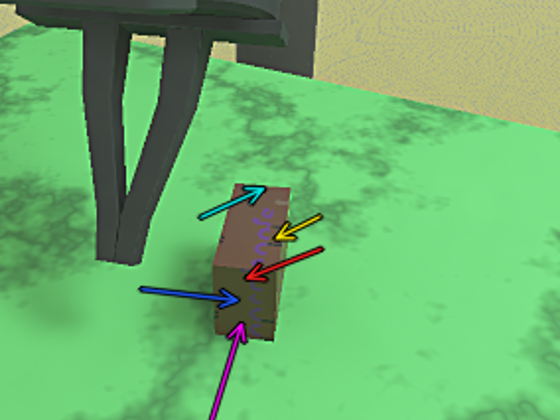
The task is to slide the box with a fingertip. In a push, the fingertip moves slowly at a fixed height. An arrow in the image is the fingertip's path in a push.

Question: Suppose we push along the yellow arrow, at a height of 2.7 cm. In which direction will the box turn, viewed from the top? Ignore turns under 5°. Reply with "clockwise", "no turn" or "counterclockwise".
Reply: counterclockwise
